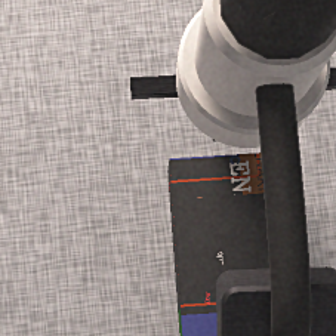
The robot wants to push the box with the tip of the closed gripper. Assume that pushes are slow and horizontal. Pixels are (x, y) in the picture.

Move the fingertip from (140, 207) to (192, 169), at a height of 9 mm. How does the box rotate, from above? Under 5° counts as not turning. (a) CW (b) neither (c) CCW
a
